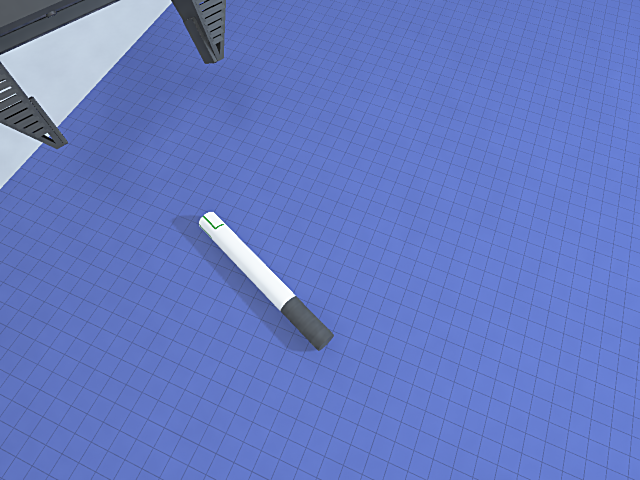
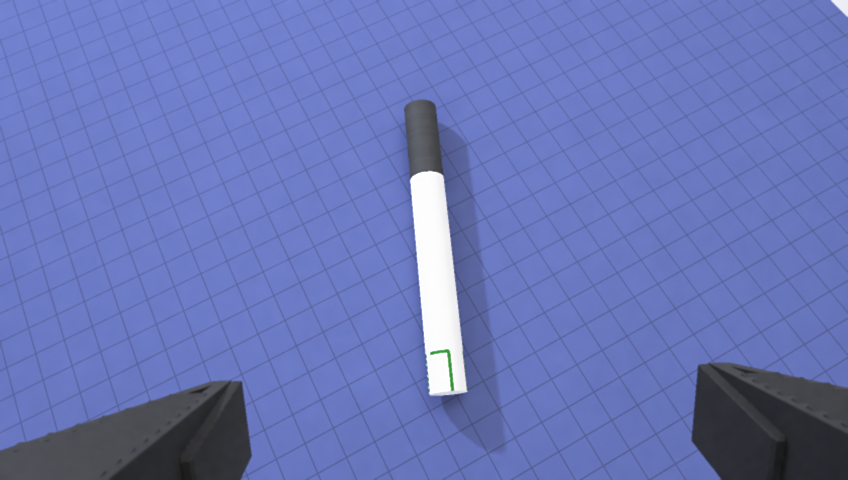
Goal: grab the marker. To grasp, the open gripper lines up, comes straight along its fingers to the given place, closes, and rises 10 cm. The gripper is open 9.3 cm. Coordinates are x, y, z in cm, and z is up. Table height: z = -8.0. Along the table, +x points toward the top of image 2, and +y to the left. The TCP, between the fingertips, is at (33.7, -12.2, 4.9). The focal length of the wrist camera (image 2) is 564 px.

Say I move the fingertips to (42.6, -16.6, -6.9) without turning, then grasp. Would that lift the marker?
No.

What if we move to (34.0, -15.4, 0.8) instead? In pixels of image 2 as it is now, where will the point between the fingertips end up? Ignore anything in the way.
(575, 408)

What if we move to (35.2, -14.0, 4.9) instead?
(551, 335)

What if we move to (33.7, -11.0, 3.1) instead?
(413, 415)

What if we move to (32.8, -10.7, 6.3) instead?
(391, 452)

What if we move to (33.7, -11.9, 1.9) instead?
(449, 418)

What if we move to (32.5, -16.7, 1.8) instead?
(643, 467)

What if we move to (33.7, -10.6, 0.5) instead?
(405, 421)
